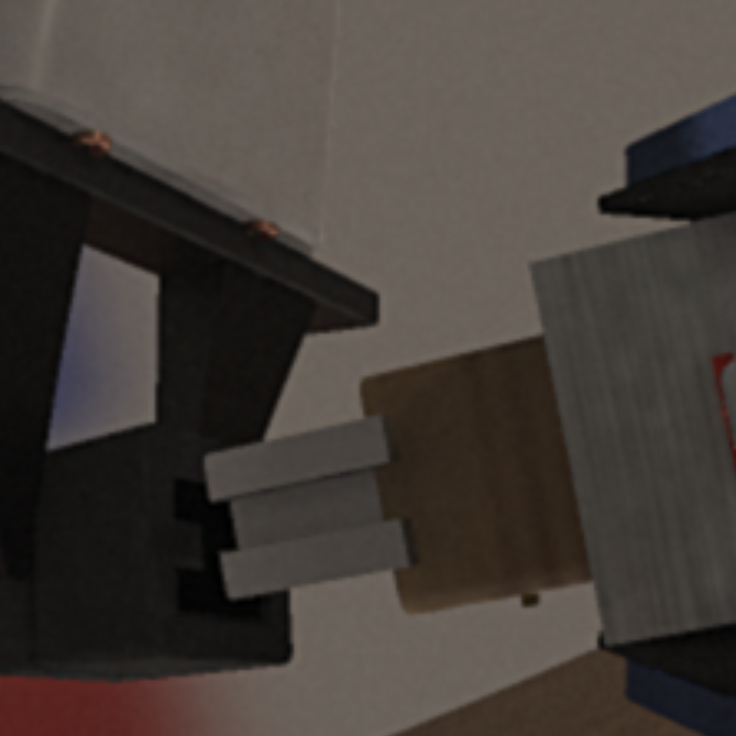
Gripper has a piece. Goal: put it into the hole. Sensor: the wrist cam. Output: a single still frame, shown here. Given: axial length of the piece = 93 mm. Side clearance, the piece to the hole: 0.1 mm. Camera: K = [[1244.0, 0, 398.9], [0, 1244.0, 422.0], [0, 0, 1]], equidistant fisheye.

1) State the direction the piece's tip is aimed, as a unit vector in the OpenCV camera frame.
[-0.93, 0.21, 0.31]
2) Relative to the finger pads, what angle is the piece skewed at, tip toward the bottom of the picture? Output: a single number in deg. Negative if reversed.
12
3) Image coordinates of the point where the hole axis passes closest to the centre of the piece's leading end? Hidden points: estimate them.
[280, 538]
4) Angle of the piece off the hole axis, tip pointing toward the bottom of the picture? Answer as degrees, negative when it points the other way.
1
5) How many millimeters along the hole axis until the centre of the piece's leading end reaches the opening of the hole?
8 mm
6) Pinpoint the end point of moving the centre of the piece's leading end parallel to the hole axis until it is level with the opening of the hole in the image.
[188, 536]
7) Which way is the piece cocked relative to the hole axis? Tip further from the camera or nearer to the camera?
nearer
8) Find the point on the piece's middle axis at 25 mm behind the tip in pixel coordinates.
[463, 480]
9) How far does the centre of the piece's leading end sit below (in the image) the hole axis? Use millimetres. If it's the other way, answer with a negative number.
-2
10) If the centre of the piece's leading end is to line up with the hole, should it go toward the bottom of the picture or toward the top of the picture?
down
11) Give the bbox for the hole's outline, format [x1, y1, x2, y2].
[178, 474, 265, 619]
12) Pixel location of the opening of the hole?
[223, 549]
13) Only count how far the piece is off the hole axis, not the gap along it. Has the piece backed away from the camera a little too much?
No
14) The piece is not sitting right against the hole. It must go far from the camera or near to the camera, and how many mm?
Far from the camera, by 6 mm.
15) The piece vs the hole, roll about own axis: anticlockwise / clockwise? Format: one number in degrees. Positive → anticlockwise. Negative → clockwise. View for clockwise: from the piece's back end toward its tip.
11
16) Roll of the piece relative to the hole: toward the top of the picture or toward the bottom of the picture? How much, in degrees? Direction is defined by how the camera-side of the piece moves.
11 degrees down
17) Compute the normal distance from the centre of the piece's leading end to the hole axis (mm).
6
